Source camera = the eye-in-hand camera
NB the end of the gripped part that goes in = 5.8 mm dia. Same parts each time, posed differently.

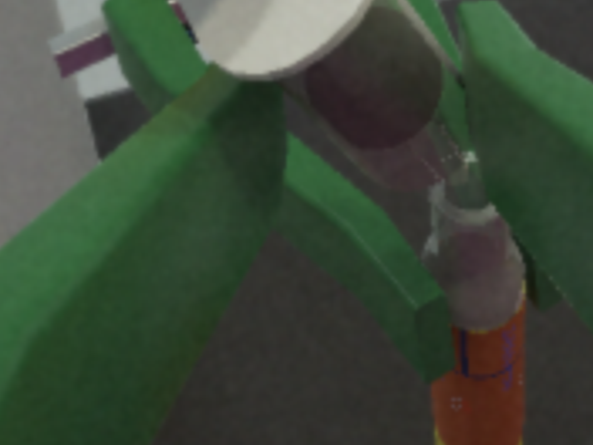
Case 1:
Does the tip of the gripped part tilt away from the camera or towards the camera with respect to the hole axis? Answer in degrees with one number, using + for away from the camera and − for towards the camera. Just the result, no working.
11
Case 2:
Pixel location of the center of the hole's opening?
(469, 185)
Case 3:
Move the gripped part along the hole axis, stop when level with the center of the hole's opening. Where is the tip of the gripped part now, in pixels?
(454, 186)

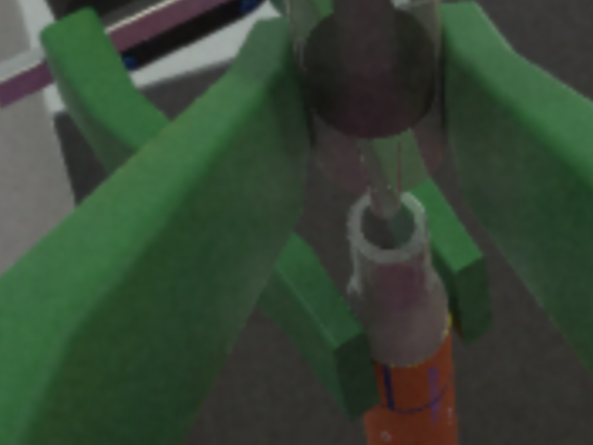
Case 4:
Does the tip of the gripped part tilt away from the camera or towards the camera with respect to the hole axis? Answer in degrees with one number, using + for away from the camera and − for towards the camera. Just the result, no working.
0
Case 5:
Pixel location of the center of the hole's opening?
(387, 222)
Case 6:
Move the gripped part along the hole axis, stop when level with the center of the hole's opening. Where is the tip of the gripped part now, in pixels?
(387, 222)

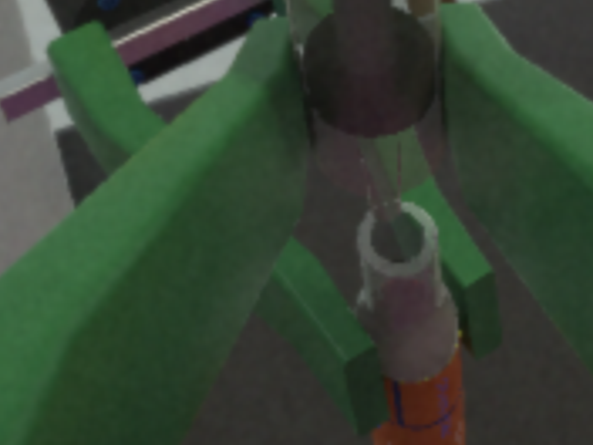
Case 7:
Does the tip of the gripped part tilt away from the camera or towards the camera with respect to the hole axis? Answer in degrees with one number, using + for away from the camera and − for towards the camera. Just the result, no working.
0
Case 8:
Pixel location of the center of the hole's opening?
(397, 236)
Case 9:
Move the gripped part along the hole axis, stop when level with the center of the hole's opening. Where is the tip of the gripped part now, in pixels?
(388, 233)

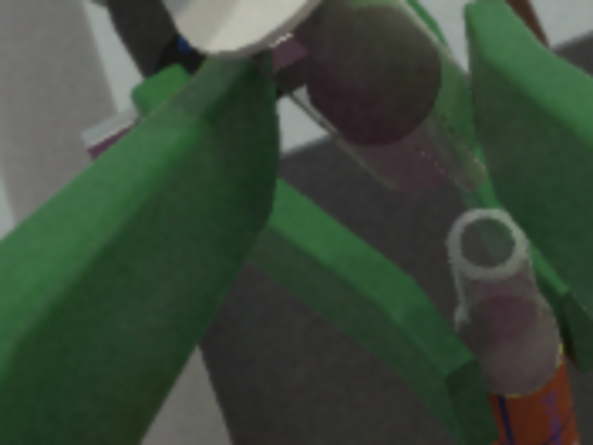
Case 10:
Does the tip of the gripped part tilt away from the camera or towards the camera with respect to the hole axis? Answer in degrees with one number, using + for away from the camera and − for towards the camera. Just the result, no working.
9
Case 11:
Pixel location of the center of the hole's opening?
(486, 242)
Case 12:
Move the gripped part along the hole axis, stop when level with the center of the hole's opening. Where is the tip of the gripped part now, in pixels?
(482, 226)

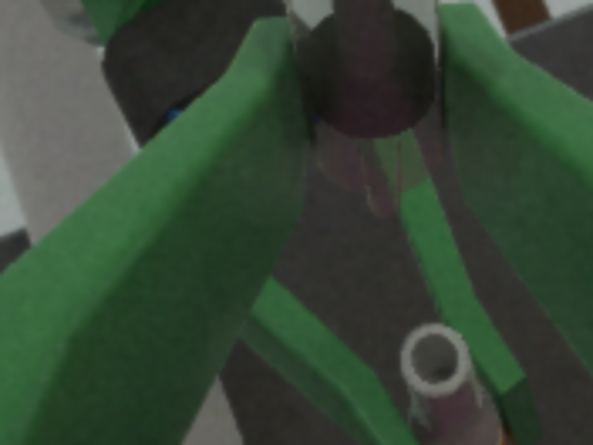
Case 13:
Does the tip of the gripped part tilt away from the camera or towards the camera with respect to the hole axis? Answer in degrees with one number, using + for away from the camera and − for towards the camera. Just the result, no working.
2
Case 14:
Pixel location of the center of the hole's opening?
(434, 358)
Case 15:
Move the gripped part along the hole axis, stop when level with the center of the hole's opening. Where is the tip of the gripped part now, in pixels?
(435, 365)

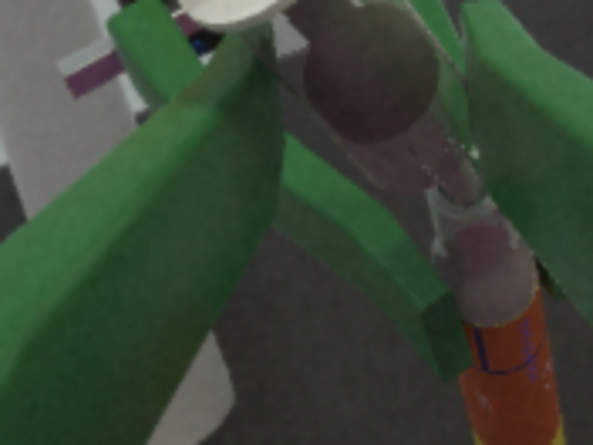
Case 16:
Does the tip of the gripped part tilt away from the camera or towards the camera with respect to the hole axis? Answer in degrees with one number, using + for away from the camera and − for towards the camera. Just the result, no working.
0
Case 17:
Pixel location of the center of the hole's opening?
(464, 180)
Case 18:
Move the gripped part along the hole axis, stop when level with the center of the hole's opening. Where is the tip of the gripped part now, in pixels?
(466, 190)

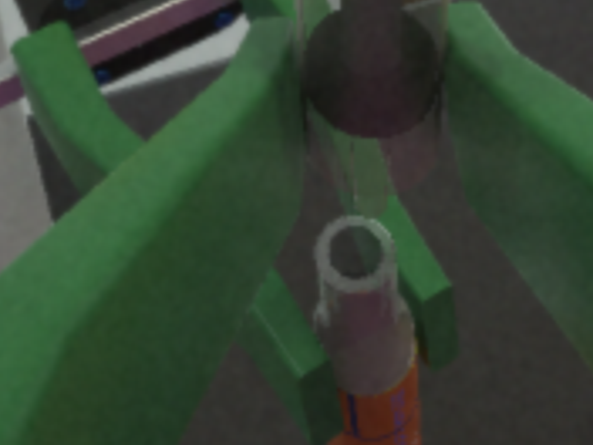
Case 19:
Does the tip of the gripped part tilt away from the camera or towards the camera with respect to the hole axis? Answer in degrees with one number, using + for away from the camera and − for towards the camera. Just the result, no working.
0
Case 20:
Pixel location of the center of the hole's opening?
(355, 251)
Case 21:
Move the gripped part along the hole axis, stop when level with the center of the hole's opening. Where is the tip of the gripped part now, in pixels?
(372, 232)

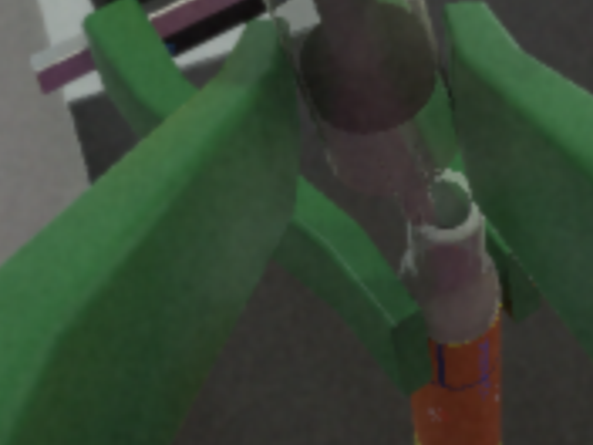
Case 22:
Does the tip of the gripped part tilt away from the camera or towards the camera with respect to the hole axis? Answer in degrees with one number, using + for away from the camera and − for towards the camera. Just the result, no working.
-5
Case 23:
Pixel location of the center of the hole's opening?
(444, 203)
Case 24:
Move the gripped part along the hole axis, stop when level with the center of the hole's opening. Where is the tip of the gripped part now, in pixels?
(422, 242)
